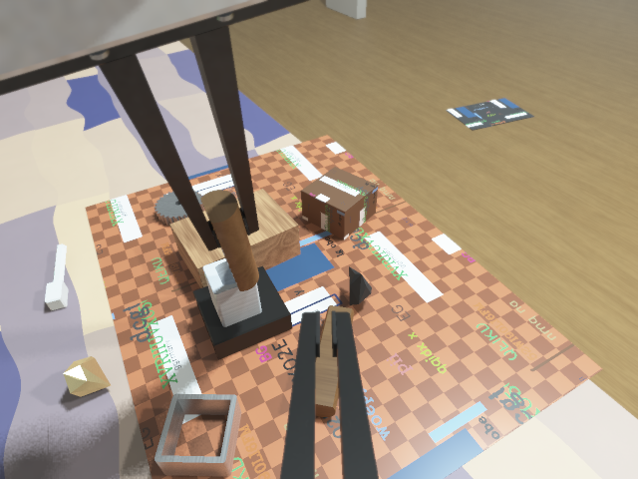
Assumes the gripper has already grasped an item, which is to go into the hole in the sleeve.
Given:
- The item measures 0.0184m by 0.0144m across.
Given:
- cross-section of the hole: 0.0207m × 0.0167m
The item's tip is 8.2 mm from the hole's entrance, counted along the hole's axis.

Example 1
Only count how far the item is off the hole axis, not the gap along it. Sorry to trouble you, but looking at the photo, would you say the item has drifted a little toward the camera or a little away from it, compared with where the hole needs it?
toward
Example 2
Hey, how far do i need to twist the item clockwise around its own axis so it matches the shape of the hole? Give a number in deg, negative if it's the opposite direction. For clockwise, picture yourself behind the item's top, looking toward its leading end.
0
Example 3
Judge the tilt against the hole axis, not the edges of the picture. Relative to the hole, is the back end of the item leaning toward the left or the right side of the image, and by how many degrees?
Toward the left side, 5 degrees
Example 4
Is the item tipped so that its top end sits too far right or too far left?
left
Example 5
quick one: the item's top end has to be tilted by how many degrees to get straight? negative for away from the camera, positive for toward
-15°
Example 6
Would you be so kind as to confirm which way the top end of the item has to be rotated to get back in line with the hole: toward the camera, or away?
Away
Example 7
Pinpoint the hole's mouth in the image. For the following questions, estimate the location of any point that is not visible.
(228, 272)
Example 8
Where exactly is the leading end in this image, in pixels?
(243, 276)
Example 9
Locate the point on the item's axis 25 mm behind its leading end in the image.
(235, 255)
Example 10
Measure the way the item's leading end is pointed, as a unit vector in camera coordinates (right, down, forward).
[0.02, 0.53, 0.85]
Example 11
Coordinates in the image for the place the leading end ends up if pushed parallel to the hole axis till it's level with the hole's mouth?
(245, 286)
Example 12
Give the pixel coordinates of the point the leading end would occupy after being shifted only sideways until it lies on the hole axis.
(226, 263)
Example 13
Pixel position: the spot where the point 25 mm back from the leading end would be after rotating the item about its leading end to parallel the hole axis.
(236, 245)
